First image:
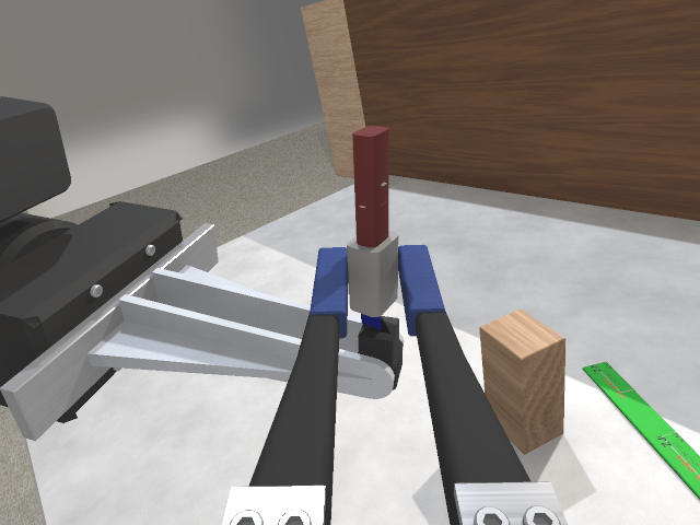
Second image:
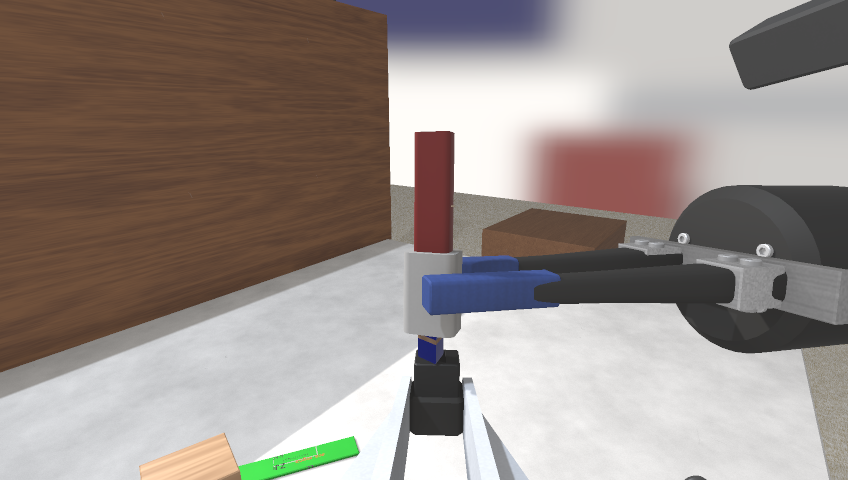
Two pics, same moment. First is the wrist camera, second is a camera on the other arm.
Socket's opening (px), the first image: (379, 326)
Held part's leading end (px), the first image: (374, 323)
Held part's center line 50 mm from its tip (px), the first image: (372, 200)
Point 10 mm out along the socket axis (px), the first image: (378, 305)
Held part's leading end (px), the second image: (432, 358)
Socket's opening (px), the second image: (437, 356)
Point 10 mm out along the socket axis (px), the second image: (437, 327)
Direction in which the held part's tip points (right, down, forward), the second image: [-0.01, 0.99, 0.13]
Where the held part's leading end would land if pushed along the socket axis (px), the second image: (432, 358)
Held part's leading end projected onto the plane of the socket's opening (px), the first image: (374, 323)
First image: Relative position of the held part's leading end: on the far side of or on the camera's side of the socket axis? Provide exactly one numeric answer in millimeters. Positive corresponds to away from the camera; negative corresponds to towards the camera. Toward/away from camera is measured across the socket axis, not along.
2
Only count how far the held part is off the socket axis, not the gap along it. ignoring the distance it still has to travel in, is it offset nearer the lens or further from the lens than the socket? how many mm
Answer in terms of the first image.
further from the lens, 2 mm
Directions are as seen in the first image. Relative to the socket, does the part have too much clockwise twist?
Yes.
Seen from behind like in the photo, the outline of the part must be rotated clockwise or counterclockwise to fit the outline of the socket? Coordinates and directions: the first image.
counterclockwise
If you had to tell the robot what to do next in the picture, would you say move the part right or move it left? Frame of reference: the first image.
I'd say move it right.
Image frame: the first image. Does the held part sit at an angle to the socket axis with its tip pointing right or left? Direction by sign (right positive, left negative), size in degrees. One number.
0.0
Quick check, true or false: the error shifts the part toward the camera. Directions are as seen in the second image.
True
